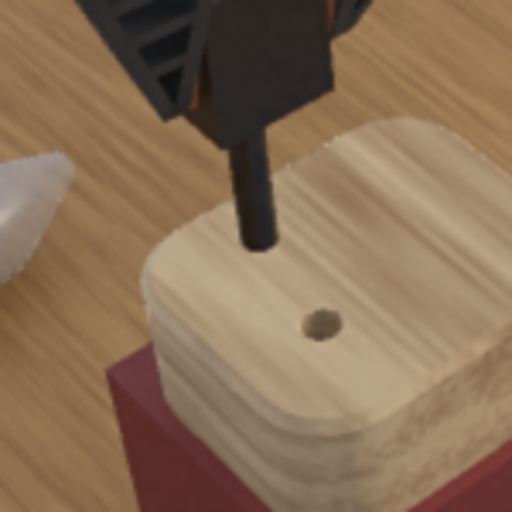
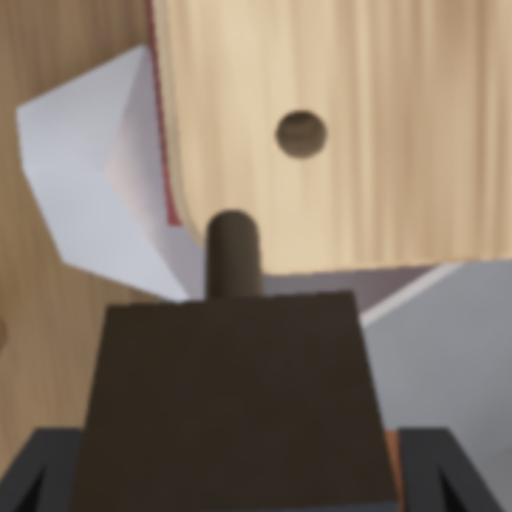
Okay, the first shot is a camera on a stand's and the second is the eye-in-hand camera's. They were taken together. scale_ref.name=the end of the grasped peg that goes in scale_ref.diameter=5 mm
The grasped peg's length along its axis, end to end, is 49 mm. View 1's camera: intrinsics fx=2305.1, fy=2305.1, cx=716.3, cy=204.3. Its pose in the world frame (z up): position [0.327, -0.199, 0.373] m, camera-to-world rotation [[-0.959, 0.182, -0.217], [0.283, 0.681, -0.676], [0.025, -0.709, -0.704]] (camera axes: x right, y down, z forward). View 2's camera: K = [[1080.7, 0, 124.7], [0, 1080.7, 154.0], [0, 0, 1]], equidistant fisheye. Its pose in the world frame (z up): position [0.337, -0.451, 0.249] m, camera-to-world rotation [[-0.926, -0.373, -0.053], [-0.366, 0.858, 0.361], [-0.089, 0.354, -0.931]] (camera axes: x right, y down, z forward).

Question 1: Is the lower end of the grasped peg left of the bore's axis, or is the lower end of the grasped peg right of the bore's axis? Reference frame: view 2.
left

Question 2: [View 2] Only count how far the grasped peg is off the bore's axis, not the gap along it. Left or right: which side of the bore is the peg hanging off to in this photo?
left

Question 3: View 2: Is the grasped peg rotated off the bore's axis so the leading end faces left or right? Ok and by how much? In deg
left, 1 deg

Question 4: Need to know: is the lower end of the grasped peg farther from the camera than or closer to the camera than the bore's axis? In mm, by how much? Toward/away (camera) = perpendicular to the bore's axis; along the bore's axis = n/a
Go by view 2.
farther, 0.6 mm

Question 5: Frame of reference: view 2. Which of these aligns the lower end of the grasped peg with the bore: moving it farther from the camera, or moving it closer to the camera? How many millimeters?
closer, 0.6 mm
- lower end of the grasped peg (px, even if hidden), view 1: (260, 241)
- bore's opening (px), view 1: (321, 324)
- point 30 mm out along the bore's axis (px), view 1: (298, 167)
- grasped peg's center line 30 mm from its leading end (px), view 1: (236, 67)
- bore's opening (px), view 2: (300, 135)
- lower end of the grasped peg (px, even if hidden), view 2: (232, 231)
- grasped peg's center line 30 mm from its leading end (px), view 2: (236, 423)
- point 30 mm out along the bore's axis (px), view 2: (322, 253)
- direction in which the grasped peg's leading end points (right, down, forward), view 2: [0.08, -0.37, 0.93]
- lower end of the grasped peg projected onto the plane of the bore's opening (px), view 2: (231, 147)
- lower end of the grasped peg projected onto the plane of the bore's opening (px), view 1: (278, 356)
